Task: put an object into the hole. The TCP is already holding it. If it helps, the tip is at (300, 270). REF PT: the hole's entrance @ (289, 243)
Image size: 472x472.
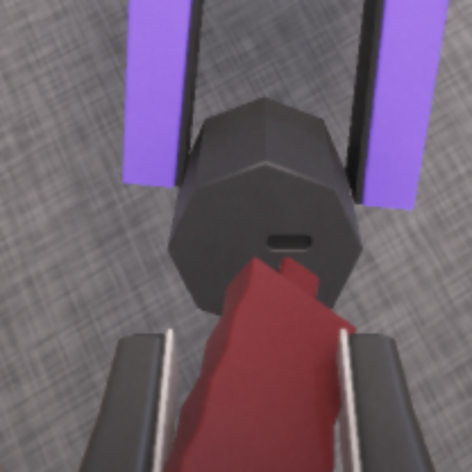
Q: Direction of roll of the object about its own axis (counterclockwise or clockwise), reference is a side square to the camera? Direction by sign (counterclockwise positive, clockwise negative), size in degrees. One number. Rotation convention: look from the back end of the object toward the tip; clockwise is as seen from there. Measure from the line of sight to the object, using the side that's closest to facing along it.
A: -20.8
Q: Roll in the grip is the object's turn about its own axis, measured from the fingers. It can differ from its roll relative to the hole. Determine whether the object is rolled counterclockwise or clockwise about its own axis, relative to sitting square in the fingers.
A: Clockwise
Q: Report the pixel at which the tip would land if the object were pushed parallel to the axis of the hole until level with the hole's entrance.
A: (298, 250)
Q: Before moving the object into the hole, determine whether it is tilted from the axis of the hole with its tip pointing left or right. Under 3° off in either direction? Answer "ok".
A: Right
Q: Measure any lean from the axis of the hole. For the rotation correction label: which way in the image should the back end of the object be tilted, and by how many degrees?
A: Right, 16.4°
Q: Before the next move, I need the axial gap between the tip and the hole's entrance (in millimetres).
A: 4.3 mm
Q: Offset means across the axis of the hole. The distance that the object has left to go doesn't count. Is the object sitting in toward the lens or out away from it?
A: out
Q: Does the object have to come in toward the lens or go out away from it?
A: in
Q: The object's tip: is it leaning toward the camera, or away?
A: toward
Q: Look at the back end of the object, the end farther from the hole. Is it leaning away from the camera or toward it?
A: Away
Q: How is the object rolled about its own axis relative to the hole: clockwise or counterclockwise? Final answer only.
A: Clockwise
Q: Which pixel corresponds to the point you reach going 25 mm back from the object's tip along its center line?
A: (253, 444)
